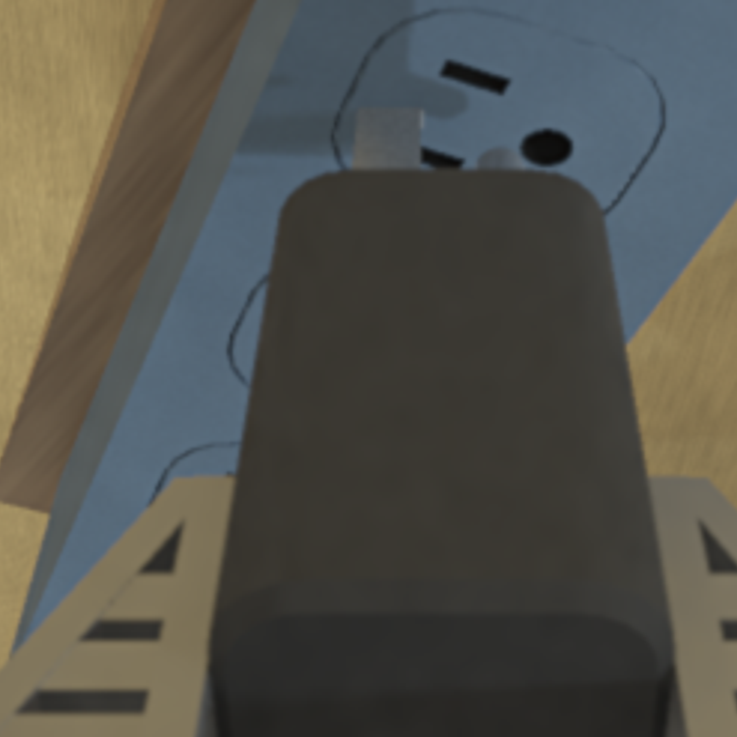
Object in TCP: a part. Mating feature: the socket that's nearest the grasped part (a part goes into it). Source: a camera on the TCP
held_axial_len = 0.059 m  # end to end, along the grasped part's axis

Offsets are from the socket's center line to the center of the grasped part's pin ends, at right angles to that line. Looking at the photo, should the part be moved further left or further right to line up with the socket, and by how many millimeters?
Further right, 5.7 mm
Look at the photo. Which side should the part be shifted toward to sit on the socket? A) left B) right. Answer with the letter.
B
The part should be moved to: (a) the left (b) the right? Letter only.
b
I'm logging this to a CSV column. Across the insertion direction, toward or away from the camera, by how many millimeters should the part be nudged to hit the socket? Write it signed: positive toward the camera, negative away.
-2.9
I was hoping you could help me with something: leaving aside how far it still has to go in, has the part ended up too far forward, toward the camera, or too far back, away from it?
forward
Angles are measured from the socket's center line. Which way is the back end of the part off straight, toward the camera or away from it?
Toward the camera, by 8°.
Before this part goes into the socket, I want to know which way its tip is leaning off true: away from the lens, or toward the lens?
Away from the lens
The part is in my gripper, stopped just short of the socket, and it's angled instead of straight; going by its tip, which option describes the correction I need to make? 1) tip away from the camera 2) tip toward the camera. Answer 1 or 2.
2
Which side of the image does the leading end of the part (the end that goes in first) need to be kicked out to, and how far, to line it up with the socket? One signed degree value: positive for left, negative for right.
-2°
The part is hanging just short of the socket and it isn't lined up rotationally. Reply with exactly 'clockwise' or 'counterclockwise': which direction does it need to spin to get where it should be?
clockwise
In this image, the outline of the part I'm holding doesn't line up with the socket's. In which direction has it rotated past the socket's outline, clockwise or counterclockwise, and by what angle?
Counterclockwise, 22°.
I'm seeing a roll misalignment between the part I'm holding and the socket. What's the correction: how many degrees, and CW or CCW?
22° CW
